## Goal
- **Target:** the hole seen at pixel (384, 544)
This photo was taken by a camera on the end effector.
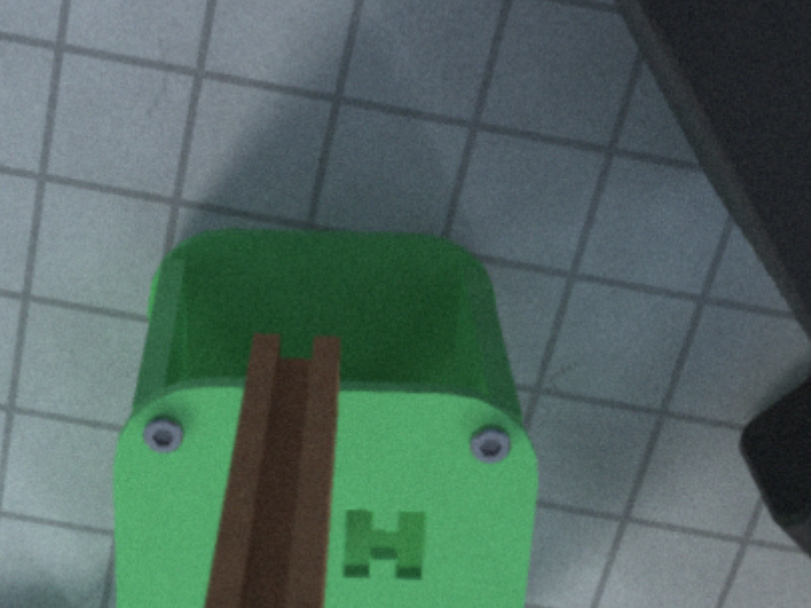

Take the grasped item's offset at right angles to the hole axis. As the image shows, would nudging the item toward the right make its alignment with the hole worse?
No

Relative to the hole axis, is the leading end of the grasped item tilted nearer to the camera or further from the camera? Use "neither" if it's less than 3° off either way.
neither

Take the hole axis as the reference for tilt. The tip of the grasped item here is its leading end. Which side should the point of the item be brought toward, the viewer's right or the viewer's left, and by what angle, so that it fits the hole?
The viewer's left, 3°

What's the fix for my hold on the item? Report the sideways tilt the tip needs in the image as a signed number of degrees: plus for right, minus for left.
-3°

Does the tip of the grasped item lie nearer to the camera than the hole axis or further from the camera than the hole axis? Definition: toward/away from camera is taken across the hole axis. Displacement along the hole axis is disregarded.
nearer

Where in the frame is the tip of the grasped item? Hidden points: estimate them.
[296, 373]

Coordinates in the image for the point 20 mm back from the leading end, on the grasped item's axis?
[282, 485]

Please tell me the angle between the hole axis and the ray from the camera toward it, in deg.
35

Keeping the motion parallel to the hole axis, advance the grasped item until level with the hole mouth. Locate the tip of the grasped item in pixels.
[297, 328]

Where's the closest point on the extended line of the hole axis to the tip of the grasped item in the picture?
[388, 597]

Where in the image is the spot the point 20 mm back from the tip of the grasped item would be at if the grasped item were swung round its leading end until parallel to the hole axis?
[294, 485]
